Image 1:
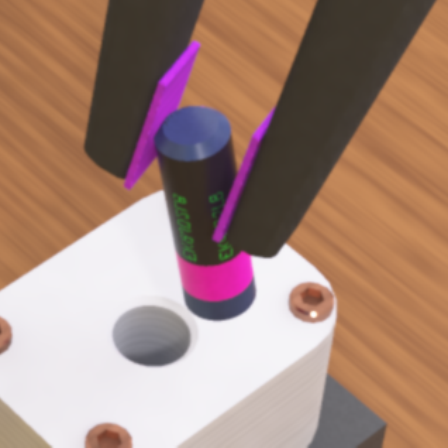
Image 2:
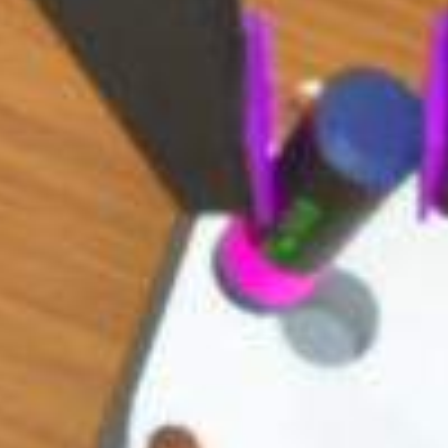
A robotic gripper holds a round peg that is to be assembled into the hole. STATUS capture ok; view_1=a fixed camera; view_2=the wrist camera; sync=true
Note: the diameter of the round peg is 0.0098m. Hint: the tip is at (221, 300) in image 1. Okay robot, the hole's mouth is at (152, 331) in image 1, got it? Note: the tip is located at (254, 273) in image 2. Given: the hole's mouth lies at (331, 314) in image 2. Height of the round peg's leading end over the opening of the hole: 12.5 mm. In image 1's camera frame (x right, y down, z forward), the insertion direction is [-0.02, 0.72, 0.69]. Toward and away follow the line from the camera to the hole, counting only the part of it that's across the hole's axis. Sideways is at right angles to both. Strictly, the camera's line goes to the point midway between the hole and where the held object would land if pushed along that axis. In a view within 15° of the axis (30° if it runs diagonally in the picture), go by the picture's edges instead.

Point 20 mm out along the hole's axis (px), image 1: (161, 234)
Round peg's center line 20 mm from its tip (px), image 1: (203, 196)
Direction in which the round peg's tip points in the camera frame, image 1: [0.18, 0.74, 0.65]
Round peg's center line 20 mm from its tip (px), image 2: (323, 187)
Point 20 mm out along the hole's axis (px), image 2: (365, 252)
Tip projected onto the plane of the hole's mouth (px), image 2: (241, 310)
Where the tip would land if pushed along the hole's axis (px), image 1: (214, 359)
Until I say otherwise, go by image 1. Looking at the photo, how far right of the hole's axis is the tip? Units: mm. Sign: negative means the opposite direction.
+8.9
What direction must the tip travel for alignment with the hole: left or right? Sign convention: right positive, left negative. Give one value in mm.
-8.9
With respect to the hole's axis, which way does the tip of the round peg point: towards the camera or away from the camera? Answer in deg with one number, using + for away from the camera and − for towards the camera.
-1
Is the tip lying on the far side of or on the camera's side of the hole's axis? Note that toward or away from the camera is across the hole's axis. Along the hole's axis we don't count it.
Camera's side
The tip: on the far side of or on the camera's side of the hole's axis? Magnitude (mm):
3.7 mm to the camera's side
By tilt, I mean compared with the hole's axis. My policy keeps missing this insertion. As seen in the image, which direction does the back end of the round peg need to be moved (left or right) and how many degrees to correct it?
Right, 11 degrees
